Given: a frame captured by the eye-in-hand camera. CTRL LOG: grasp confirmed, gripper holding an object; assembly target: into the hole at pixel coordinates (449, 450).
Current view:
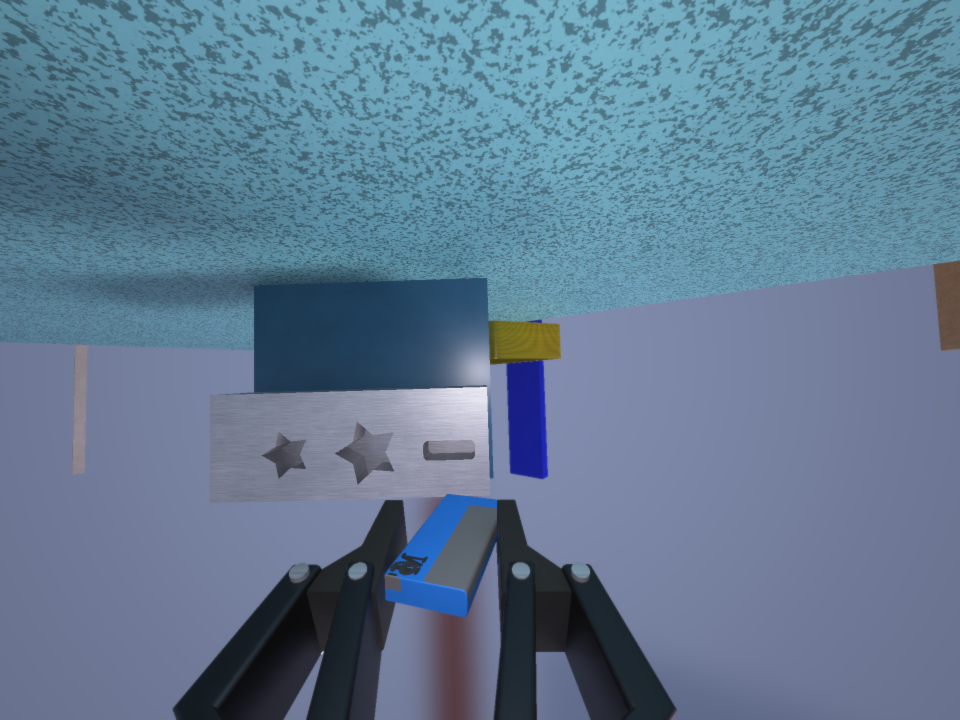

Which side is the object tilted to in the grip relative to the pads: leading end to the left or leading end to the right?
Right

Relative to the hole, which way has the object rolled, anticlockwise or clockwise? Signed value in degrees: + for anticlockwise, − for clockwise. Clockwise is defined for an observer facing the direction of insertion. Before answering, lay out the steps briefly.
Across its leading end, its midline runs from (445, 502) to (506, 509)
Matched to the hole, that would run from (445, 503) to (506, 509)
So it's rolled about 1° clockwise
Final answer: -1

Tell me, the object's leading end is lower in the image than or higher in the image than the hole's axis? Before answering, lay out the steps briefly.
Leading end at (475, 506), hole at (449, 450)
Gap along the axis ≈ 43.9 mm
Pushed straight in, it lands at (477, 474)
Its miss has a component of 24.2 px toward the bottom of the picture
Scale that way ≈ 1.97 px/mm
Offset = 24.2 / 1.97 = 12.3 mm
Final answer: Lower

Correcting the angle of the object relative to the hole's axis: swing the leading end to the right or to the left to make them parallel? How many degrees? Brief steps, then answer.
Leading end at (475, 506)
30 mm back along its center line: (446, 555)
If it were straight, that would be at (472, 542)
The difference has a component of 26.6 px to the left
At about 3.27 px/mm, that's 26.6 / 3.27 = 8.1 mm
Its back end leans asin(8.1 / 30) = 16° that way, so its leading end points to the right
Final answer: 16° left

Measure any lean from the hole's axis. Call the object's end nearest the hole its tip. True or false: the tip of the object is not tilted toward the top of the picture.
False

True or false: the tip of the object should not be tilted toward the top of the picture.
True

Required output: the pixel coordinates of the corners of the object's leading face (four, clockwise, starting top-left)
(445, 493), (505, 500), (506, 519), (446, 511)

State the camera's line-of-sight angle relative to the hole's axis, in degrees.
13

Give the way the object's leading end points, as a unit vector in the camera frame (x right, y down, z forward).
[0.28, -0.11, 0.95]

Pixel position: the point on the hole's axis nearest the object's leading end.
(437, 473)

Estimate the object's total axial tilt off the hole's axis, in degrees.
18
